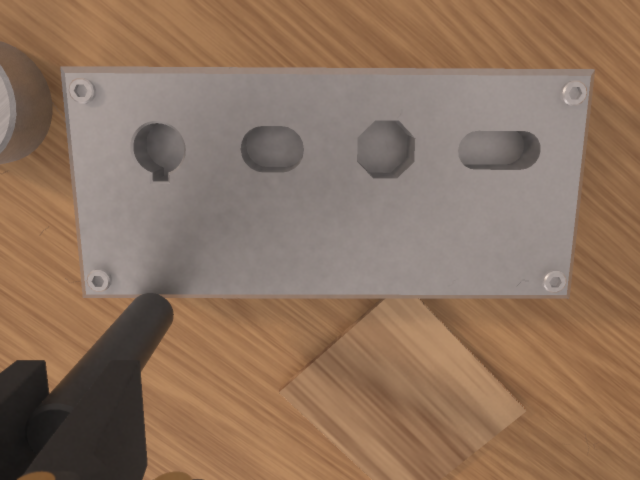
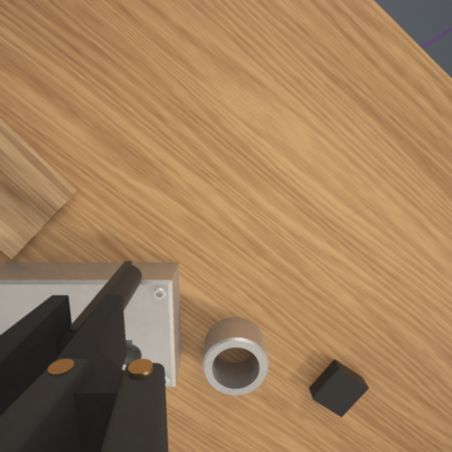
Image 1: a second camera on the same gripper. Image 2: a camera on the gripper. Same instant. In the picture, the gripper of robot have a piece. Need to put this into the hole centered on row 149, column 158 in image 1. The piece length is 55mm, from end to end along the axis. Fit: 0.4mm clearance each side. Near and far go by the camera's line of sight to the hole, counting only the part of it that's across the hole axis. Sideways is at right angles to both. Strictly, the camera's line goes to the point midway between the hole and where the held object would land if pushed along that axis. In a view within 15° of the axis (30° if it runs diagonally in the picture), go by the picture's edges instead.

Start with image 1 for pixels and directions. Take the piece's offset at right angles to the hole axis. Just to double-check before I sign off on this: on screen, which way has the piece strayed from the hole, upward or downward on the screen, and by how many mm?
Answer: Downward, 41 mm

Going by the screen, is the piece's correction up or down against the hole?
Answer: The correction is up on the screen.
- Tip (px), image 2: (130, 276)
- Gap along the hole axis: 0.1 cm
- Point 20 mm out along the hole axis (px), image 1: (132, 157)
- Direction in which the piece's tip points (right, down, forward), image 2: [-0.01, -0.24, 0.97]
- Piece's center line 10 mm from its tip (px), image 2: (123, 285)
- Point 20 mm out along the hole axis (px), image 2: (115, 385)
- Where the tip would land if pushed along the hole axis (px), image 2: (130, 275)
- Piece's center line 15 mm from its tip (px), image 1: (134, 336)
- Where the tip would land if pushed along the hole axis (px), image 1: (153, 311)
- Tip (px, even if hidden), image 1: (152, 313)
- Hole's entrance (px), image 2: (128, 355)

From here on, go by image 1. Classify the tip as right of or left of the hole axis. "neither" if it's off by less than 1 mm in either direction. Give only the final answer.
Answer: Left

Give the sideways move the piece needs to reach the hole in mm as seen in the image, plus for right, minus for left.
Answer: +4 mm

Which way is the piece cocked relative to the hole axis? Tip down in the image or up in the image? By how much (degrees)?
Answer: 0 degrees

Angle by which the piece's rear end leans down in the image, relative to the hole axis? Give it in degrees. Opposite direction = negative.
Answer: 0
